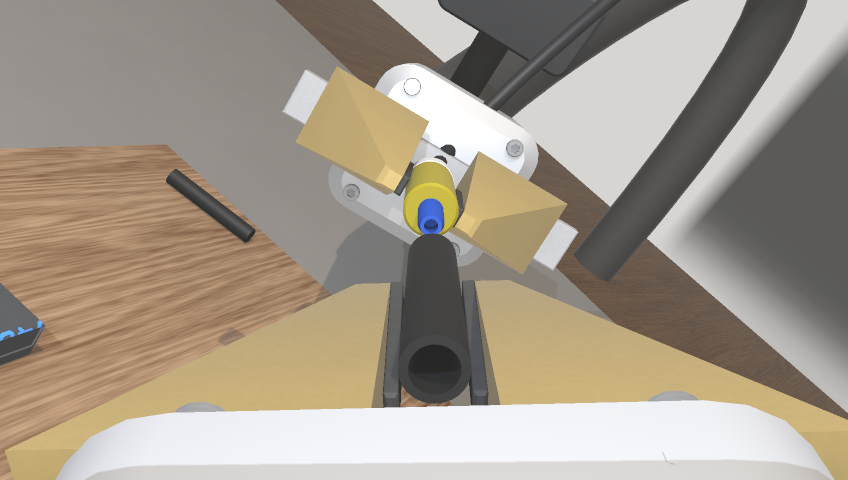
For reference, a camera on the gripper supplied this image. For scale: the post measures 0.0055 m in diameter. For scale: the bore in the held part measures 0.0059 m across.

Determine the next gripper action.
It's lined up and straight, so push it straight on.

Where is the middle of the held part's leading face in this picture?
[432, 256]

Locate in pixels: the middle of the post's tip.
[431, 226]

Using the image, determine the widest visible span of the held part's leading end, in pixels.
48 px

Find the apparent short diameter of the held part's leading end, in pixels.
46 px

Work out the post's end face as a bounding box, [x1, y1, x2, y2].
[420, 215, 441, 236]

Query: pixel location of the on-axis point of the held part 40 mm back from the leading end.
[434, 341]

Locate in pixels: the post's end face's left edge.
[420, 226]

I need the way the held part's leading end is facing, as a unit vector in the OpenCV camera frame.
[0.00, -0.24, 0.97]

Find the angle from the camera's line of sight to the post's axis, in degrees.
13°

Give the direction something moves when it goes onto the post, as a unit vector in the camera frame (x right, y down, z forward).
[0.00, -0.24, 0.97]

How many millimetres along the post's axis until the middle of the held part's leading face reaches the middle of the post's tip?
Unclear from nearly end-on: about 12 to 29 mm. A look from the side would help.

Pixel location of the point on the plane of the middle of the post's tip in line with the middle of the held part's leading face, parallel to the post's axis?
[431, 226]
